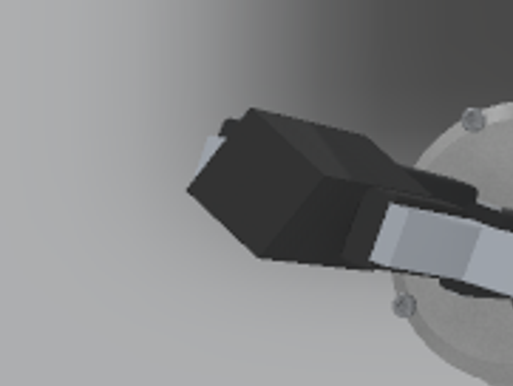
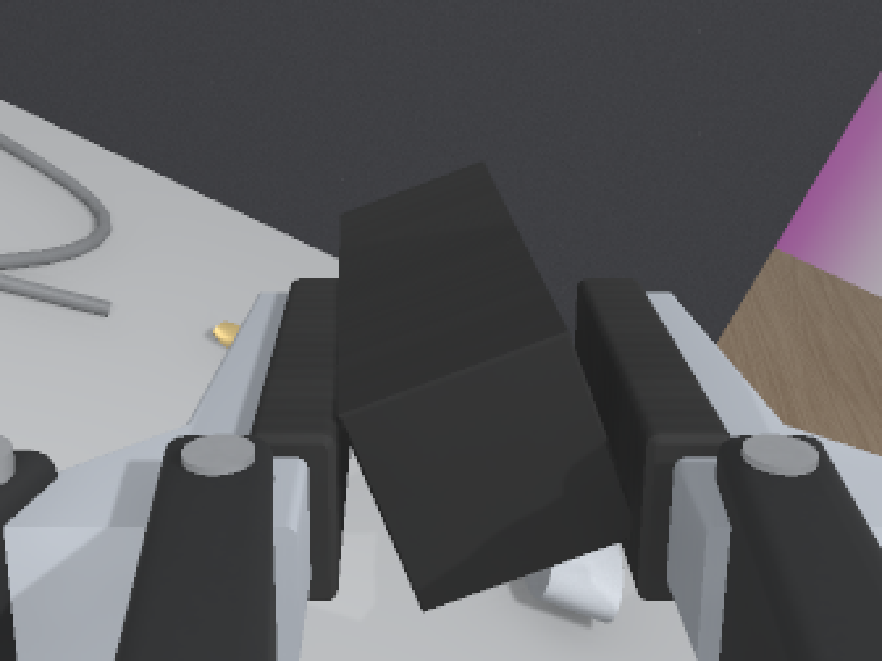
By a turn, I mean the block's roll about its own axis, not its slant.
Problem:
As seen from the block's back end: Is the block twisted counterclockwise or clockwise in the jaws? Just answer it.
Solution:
counterclockwise
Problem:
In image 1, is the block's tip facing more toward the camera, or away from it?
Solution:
toward
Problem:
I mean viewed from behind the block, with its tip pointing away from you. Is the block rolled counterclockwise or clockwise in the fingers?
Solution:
counterclockwise
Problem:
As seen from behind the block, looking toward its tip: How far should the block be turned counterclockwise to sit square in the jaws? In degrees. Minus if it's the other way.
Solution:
-21
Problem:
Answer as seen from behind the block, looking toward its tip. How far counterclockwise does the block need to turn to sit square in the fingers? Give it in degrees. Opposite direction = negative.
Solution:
-21
